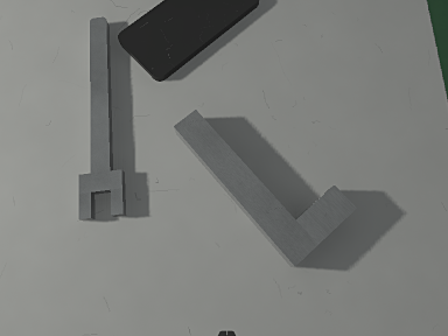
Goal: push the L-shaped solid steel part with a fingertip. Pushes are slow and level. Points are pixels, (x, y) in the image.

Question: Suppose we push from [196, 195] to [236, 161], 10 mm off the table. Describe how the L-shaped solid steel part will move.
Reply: It slides, and turns clockwise by about 15° (seen from above).
